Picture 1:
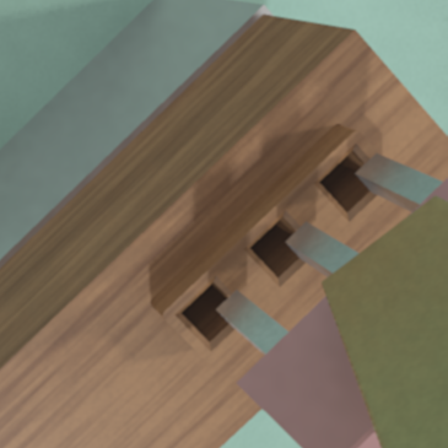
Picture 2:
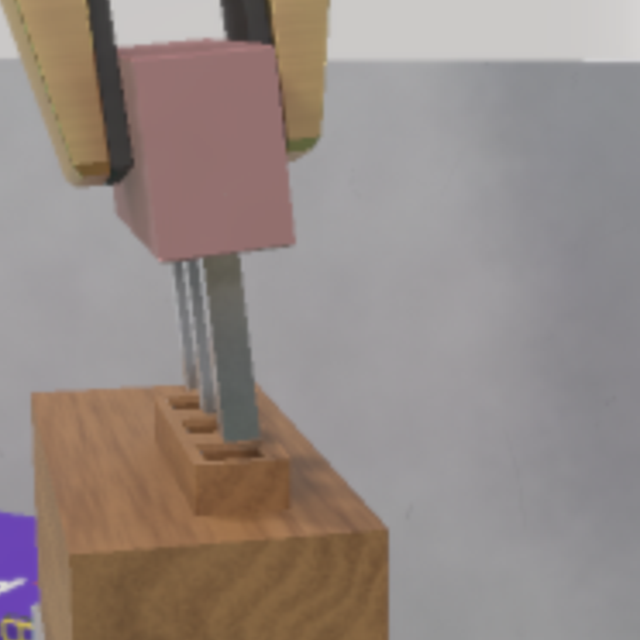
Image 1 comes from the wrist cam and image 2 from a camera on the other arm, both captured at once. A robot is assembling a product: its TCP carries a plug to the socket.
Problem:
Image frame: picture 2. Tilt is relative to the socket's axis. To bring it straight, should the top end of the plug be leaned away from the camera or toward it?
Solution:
Lean it 2 degrees away from the camera.
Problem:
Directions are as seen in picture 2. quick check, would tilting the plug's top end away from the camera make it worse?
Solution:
no
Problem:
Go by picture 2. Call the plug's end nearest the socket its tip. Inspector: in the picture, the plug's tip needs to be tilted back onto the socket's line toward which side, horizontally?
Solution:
Left
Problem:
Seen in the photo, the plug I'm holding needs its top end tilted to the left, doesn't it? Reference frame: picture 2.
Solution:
No
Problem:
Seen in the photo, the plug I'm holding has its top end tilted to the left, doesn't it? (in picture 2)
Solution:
Yes
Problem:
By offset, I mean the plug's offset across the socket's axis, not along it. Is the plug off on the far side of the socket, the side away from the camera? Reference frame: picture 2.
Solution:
No
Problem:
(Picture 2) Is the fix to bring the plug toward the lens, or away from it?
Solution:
Away from the lens, 2 mm.
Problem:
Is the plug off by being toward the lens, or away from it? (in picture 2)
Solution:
Toward the lens, 2 mm.
